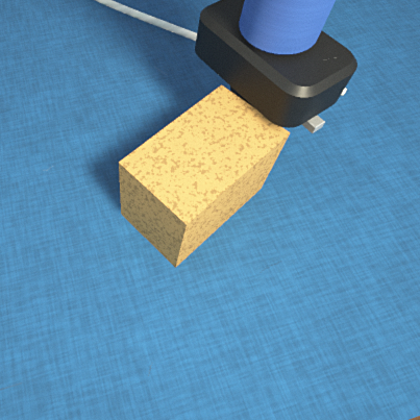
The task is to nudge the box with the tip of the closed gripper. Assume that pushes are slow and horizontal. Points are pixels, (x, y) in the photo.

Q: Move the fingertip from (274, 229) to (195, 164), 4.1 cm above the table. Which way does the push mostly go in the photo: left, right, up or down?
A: left

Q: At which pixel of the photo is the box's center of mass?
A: (198, 177)

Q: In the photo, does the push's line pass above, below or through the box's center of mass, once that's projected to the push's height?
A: Through it

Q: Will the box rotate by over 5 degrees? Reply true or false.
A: false
